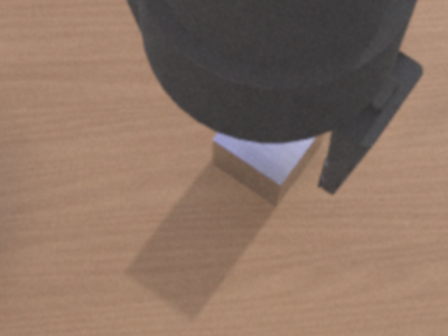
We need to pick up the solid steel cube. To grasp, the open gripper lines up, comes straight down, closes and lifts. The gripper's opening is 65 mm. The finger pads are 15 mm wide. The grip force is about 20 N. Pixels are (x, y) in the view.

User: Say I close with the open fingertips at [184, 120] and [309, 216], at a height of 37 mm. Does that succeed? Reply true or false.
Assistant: false
